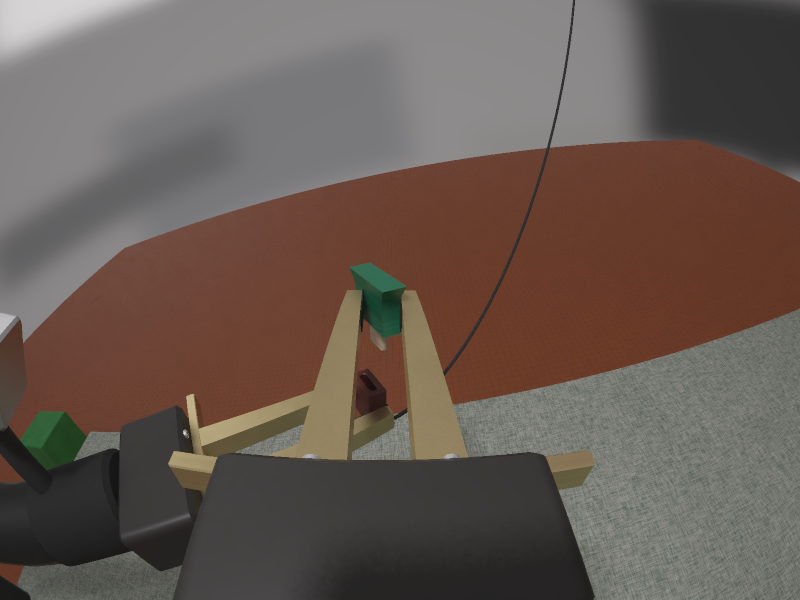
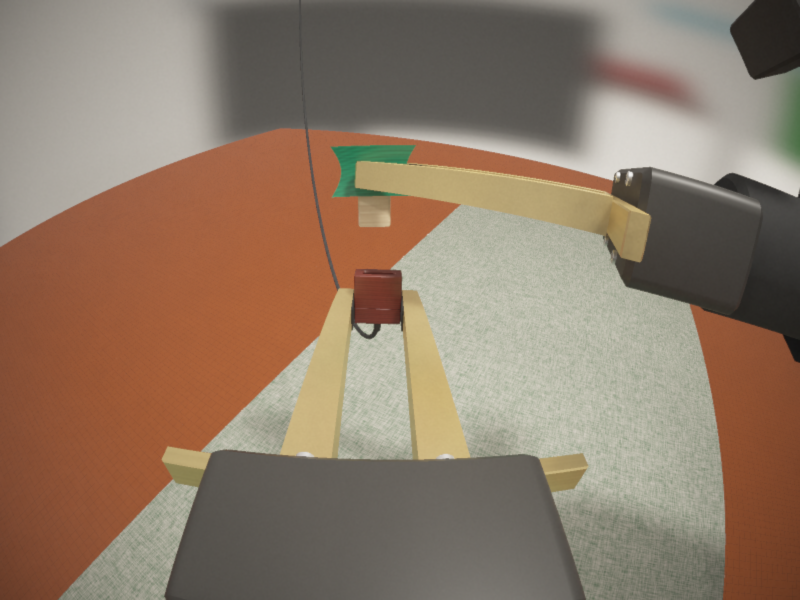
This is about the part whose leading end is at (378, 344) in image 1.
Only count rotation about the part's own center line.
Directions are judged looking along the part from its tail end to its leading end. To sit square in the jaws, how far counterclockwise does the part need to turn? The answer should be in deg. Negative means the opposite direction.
-27
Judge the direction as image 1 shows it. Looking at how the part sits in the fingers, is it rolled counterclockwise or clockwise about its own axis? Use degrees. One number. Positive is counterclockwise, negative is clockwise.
+27
